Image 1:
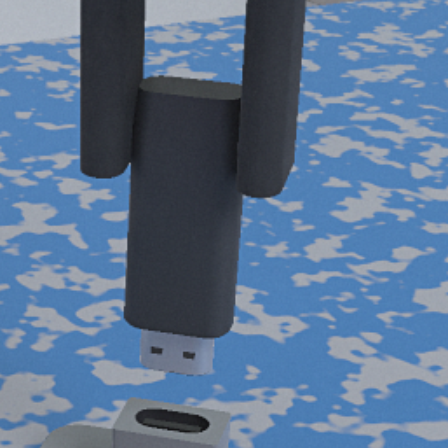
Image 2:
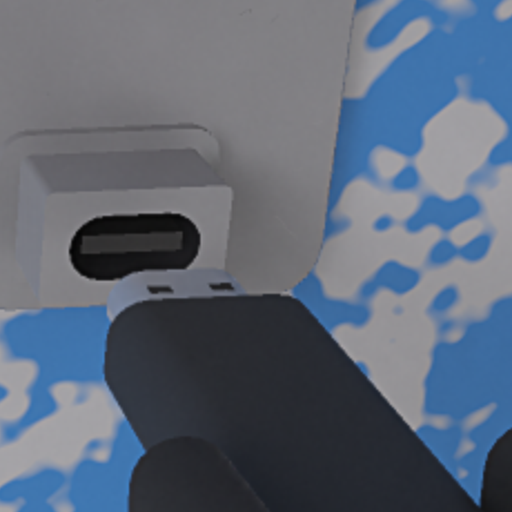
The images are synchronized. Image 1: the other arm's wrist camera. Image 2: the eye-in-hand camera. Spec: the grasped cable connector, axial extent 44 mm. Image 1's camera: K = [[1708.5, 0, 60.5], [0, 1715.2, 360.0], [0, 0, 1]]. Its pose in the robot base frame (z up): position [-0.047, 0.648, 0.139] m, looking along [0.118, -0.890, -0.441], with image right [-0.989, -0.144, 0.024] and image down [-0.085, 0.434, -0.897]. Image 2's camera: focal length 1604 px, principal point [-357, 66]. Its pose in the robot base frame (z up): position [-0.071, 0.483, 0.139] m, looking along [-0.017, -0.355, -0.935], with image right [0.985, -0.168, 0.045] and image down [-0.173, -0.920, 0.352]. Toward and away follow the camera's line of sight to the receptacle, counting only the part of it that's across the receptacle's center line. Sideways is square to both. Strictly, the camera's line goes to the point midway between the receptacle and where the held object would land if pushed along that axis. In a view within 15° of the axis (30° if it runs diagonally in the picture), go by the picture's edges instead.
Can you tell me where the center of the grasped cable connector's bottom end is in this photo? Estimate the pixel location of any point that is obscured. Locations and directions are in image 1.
[175, 365]
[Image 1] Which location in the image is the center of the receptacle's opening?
[172, 420]
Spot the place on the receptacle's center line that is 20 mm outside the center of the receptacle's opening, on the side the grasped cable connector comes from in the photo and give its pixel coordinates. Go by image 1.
[179, 304]
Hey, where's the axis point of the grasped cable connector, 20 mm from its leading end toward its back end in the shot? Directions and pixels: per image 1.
[183, 245]
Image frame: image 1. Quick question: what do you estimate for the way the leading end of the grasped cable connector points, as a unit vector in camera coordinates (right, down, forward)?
[-0.03, 0.90, 0.44]
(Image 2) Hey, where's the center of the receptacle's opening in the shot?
[134, 246]
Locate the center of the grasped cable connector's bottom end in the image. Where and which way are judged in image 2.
[172, 299]
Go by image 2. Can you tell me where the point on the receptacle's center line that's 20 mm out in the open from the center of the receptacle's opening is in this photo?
[219, 363]
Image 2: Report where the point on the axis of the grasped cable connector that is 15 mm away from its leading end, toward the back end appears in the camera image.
[242, 397]
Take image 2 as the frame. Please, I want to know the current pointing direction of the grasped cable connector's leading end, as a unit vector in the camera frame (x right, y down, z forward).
[-0.04, -0.36, 0.93]
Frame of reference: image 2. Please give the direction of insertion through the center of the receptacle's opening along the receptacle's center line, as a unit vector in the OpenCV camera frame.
[-0.05, -0.35, 0.93]
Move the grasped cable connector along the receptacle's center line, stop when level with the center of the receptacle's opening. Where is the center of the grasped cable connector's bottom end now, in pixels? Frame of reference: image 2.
[134, 247]
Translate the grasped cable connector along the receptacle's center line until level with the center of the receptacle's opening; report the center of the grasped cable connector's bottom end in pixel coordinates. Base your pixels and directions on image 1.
[172, 420]
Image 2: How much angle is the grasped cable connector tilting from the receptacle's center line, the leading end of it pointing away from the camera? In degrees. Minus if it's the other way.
0
